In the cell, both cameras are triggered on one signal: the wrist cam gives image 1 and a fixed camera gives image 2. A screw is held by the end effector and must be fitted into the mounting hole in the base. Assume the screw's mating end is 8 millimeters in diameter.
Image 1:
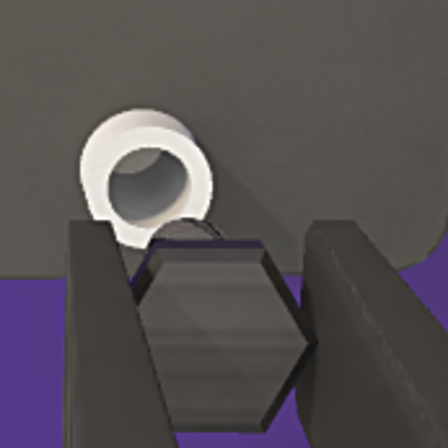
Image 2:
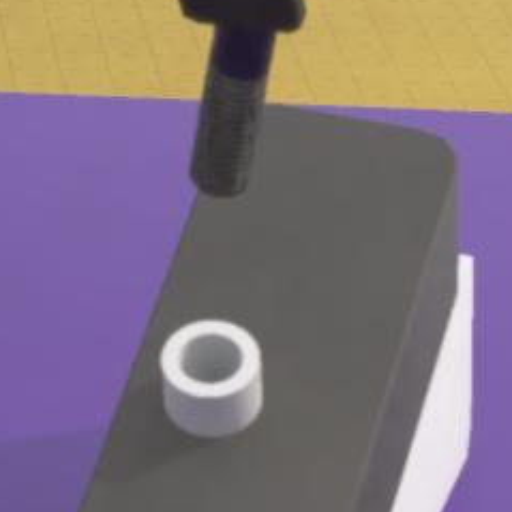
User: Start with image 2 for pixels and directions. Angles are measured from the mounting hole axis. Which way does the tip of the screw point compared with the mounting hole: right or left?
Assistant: Left

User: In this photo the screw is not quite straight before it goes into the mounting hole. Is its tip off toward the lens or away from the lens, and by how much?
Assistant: Toward the lens, 2°

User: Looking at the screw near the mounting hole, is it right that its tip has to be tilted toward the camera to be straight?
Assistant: No

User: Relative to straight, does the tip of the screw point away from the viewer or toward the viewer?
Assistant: toward

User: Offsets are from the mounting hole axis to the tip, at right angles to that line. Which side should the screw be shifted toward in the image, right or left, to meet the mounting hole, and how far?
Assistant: Left, 3 mm

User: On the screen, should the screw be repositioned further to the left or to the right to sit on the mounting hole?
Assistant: It should be repositioned further to the left.

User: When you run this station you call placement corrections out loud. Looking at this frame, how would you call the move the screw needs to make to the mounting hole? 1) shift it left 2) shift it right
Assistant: 1
